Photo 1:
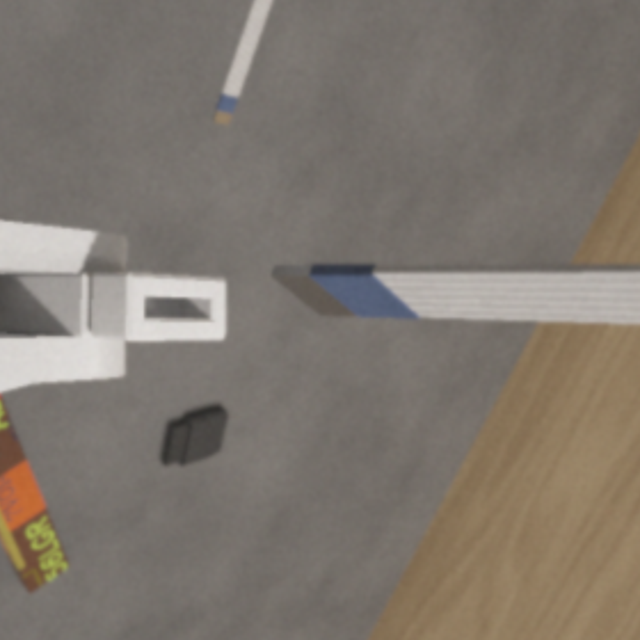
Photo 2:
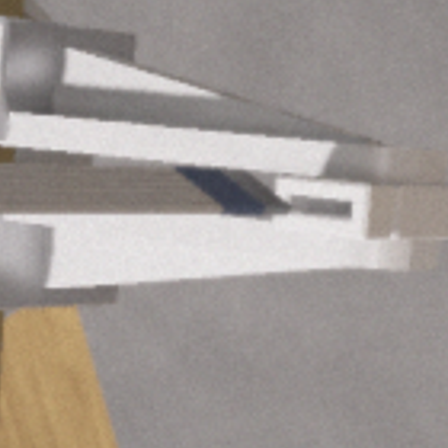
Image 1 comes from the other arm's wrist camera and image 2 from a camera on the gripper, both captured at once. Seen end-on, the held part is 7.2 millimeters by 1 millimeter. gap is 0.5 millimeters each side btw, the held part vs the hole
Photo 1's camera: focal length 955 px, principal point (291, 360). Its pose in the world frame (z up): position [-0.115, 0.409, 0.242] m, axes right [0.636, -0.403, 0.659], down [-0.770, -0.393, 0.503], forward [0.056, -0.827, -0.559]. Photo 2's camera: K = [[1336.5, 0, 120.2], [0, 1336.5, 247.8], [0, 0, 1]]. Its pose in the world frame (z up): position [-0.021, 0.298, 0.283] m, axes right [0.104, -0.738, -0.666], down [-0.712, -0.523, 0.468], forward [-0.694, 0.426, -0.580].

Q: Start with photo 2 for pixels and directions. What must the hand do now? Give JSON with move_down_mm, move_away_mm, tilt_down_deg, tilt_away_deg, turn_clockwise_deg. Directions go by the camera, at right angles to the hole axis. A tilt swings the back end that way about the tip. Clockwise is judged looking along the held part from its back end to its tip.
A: {"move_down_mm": 1.4, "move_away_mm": 2.2, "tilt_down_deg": 0, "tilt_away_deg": -1, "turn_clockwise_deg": -25}
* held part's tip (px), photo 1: (298, 291)
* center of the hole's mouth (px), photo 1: (181, 307)
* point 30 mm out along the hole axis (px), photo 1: (483, 315)
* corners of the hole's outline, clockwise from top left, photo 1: (146, 295), (213, 298), (213, 318), (146, 318)
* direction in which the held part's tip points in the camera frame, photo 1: [-0.76, -0.06, 0.65]
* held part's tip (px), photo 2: (265, 191)
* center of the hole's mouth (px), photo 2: (318, 206)
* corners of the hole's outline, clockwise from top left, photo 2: (287, 193), (351, 200), (349, 219), (286, 211)
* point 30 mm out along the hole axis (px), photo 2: (117, 205)
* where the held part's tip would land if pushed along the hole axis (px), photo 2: (335, 192)
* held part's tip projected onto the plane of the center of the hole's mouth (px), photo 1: (198, 290)
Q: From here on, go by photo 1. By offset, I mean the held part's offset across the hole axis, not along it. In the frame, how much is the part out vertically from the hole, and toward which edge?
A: 1.6 mm, toward the top edge
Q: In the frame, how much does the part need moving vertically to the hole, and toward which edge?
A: 1.6 mm, toward the bottom edge
